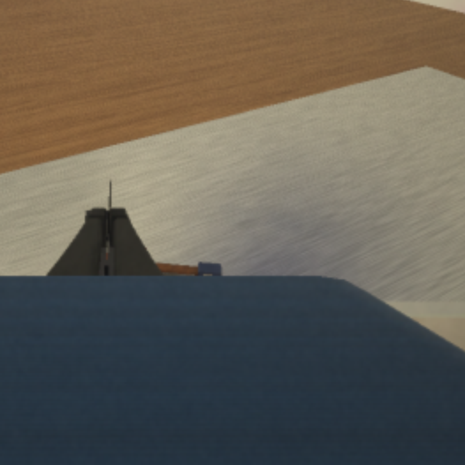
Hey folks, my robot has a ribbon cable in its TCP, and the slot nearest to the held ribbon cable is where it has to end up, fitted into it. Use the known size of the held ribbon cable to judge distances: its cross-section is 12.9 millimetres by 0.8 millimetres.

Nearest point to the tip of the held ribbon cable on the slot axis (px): (106, 257)

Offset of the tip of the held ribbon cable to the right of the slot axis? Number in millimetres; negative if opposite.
0.4

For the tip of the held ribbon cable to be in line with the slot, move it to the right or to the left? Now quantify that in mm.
Left, 0.4 mm
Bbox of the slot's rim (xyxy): [104, 265, 108, 289]
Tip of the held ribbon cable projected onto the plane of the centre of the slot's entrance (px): (107, 268)

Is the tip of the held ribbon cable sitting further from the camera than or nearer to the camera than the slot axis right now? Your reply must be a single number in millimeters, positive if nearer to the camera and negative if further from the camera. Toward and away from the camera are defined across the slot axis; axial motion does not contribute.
-4.9

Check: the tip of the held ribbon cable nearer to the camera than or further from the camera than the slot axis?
Further
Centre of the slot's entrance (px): (106, 277)
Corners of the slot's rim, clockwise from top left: (104, 265), (108, 265), (108, 289), (104, 289)

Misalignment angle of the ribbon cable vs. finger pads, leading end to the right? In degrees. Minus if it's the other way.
-3
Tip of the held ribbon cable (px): (106, 248)

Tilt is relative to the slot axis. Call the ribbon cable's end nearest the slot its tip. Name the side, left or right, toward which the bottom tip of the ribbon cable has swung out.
left
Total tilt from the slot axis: 3°
